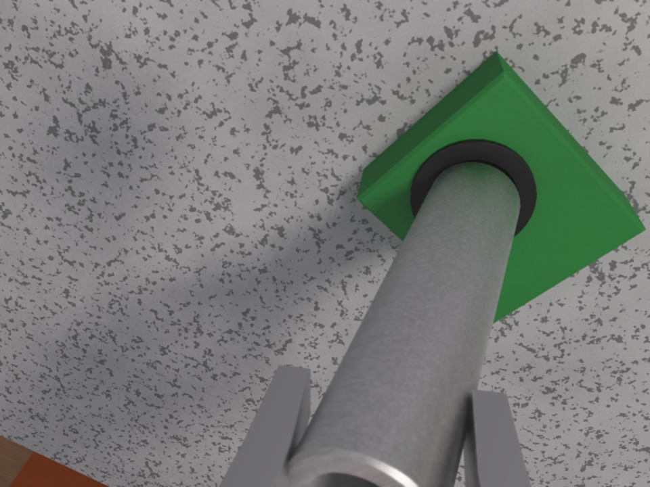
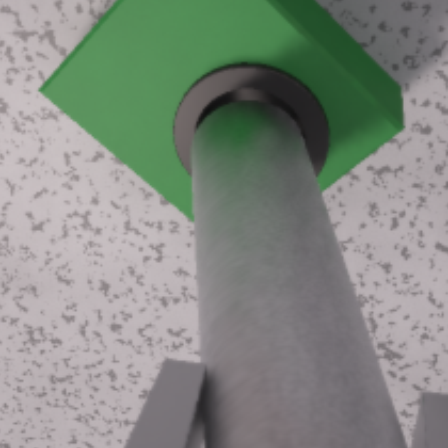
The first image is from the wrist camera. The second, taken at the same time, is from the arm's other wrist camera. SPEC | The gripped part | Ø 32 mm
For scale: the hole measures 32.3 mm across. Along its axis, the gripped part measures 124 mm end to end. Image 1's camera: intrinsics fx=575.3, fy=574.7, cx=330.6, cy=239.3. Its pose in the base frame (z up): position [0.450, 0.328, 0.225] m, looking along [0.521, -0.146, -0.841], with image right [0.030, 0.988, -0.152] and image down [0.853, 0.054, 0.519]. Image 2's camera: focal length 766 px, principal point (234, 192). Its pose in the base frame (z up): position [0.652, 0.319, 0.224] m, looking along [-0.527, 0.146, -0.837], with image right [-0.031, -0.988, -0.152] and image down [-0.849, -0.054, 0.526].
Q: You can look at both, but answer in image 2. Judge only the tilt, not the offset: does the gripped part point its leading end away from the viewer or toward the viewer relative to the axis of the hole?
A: away

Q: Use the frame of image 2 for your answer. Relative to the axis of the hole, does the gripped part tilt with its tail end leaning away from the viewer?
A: no

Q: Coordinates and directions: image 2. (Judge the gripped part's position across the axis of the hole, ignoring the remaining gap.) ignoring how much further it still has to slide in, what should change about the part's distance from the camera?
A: make it closer

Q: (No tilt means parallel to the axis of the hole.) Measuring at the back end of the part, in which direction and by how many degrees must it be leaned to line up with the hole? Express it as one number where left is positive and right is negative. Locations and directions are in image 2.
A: +12°

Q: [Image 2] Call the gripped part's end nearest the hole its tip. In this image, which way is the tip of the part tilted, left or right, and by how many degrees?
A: Left, 12 degrees
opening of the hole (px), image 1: (472, 200)
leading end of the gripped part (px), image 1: (473, 203)
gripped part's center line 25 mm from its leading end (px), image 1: (459, 239)
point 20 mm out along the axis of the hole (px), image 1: (475, 227)
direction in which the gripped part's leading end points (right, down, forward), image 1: [0.37, -0.52, 0.77]
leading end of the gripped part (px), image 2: (247, 152)
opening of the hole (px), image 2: (249, 140)
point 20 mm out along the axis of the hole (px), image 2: (239, 176)
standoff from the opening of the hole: 4.8 mm
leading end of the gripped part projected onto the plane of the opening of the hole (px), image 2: (249, 144)
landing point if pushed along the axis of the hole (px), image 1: (472, 196)

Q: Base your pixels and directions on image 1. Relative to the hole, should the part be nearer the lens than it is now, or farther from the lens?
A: Farther
